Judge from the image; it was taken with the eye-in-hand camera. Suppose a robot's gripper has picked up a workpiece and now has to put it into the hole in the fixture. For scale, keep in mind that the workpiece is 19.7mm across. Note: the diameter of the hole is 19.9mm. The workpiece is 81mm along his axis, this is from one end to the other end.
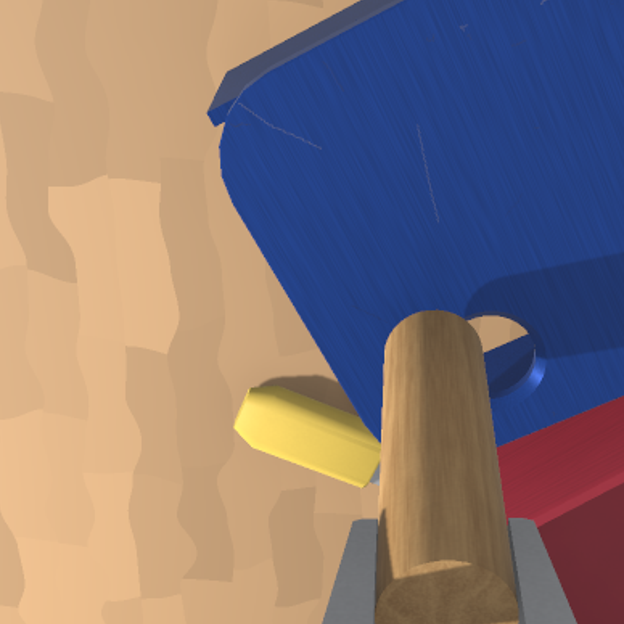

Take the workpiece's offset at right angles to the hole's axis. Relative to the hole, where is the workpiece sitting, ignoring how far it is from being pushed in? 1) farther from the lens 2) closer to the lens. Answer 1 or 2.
2
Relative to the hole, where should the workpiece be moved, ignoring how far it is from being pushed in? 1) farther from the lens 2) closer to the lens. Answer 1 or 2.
1
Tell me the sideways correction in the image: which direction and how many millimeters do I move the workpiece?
Right, 11.1 mm
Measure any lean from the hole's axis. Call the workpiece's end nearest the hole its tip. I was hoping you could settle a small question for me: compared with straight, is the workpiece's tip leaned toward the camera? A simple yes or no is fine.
No
